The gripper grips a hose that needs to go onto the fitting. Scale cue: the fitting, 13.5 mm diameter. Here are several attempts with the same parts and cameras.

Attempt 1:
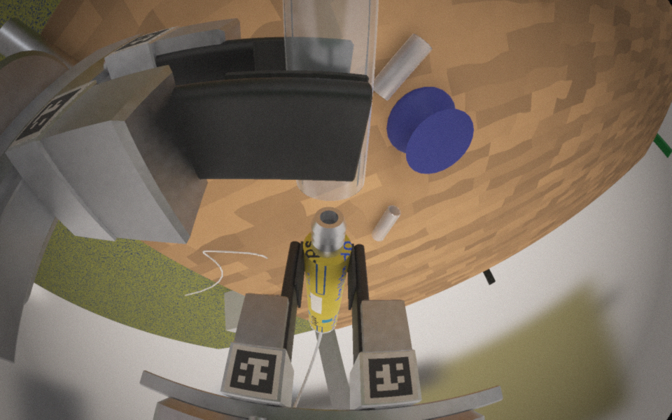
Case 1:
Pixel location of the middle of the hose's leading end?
[330, 179]
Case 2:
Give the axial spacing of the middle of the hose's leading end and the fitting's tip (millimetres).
27.7

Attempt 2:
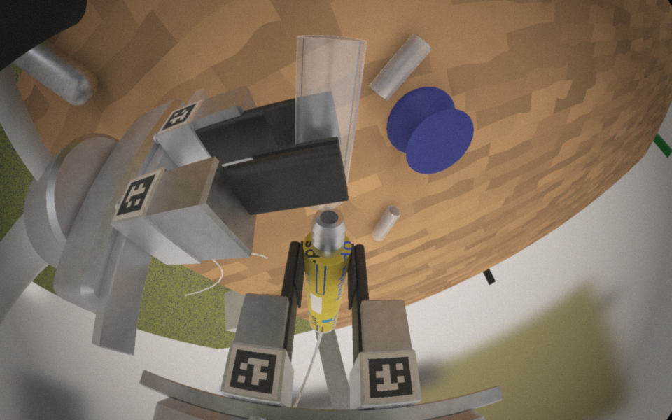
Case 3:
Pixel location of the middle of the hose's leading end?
[320, 193]
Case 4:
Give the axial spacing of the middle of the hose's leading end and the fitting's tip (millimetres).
10.1
